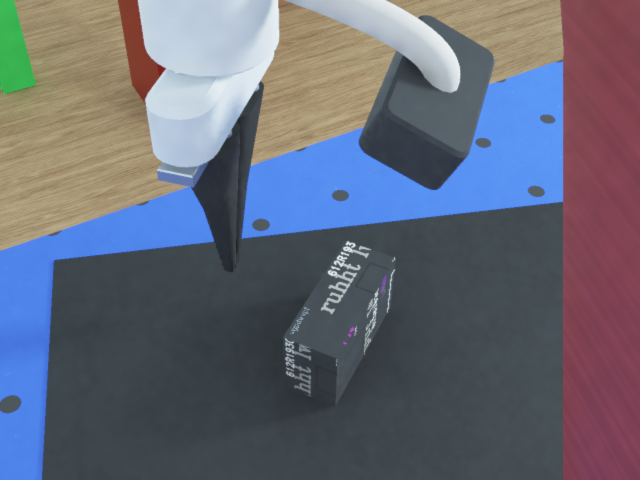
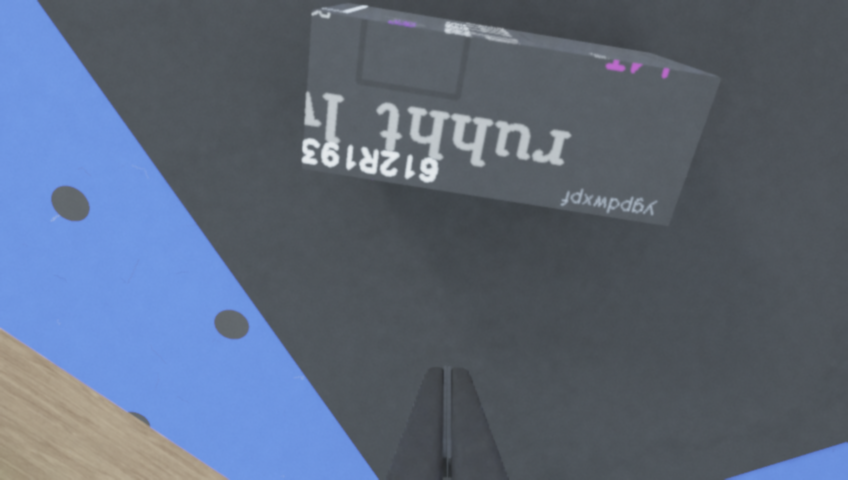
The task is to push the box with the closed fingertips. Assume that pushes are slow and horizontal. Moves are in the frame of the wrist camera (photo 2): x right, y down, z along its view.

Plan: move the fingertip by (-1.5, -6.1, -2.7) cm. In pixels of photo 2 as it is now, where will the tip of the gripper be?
(371, 83)

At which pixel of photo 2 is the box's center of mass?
(494, 104)

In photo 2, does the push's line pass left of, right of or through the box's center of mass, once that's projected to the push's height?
Left of it

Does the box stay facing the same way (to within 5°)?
No.
